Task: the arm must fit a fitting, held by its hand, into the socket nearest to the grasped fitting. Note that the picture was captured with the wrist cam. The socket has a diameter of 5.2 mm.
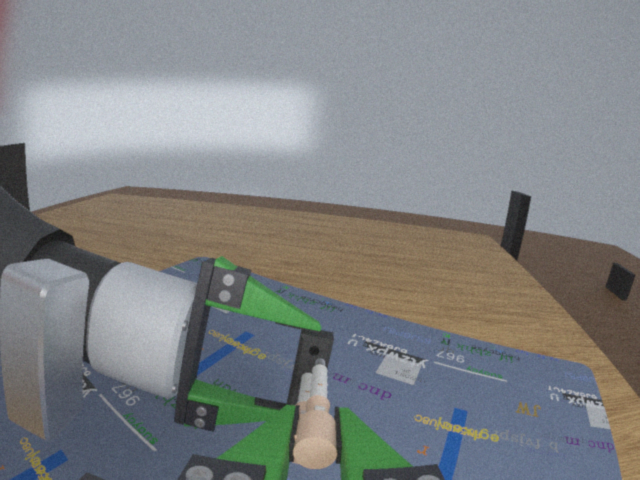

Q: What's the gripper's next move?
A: Shift the fitting 3 mm to the left and 4 mm nearer to the camera. Then guide it straight in.
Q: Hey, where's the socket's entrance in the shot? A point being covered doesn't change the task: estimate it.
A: [314, 350]
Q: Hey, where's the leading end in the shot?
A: [320, 362]
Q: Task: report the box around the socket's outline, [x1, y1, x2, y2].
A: [308, 345, 319, 355]
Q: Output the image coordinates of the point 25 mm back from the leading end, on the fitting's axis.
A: [319, 384]
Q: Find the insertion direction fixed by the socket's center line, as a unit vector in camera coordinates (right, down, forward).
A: [0.01, 0.00, 1.00]
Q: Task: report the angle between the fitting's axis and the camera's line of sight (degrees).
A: 22
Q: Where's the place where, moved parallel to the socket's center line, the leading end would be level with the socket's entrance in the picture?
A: [320, 358]
